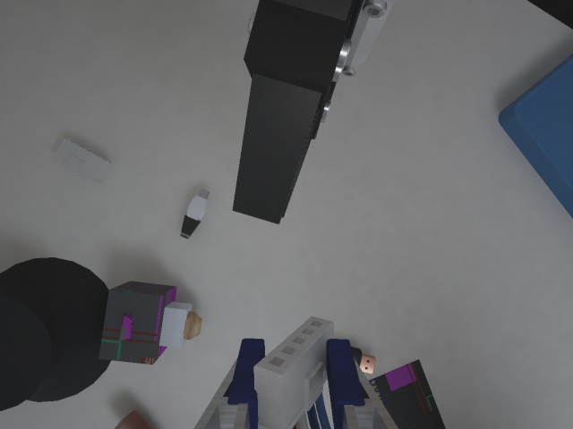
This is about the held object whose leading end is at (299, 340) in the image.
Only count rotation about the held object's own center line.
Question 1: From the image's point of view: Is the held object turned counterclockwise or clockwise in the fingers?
Clockwise
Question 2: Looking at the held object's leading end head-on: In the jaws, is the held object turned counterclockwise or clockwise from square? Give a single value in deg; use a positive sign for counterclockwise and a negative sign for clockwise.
-30
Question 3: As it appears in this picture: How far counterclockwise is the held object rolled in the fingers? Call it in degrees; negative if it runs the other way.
-30
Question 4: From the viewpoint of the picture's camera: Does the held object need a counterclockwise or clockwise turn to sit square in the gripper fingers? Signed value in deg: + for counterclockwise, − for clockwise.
30
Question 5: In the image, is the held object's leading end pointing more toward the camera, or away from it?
Toward
